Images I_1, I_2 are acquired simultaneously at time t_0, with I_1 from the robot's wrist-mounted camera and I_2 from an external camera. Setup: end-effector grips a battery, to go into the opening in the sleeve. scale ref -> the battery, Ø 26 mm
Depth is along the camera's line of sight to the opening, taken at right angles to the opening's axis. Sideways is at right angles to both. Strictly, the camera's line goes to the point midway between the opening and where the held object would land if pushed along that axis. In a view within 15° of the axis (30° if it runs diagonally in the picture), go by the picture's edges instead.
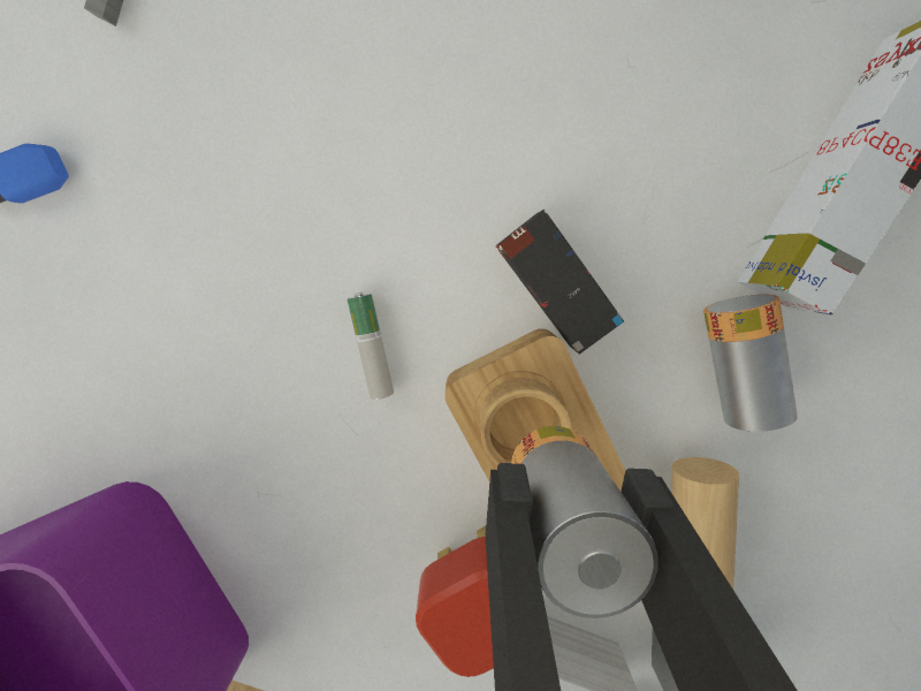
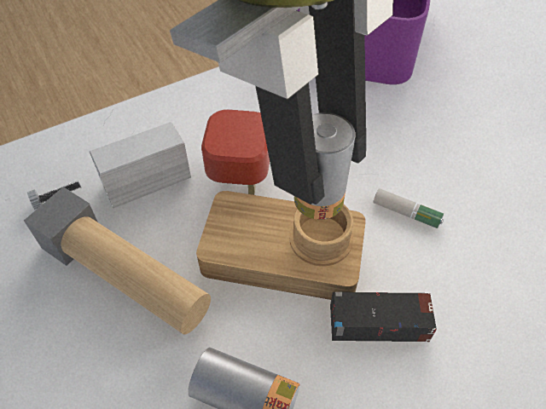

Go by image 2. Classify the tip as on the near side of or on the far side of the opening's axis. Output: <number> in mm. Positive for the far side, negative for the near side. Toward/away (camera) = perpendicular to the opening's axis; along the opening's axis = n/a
-3.5
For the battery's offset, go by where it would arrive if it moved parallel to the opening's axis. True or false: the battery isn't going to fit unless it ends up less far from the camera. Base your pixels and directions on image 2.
False
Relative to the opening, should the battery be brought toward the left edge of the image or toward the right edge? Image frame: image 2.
It should be brought toward the right edge.
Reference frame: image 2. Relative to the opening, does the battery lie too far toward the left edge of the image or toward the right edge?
It lies too far toward the left edge.
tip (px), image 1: (552, 464)
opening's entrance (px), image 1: (526, 433)
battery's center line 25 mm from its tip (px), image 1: (570, 505)
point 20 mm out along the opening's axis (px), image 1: (535, 456)
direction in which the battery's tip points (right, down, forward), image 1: [0.01, -0.20, 0.98]
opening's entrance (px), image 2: (323, 219)
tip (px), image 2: (318, 199)
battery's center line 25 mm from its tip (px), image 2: (322, 168)
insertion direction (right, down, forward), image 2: [0.00, 0.60, 0.80]
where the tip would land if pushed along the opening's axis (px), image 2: (316, 223)
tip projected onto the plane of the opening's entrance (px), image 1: (540, 437)
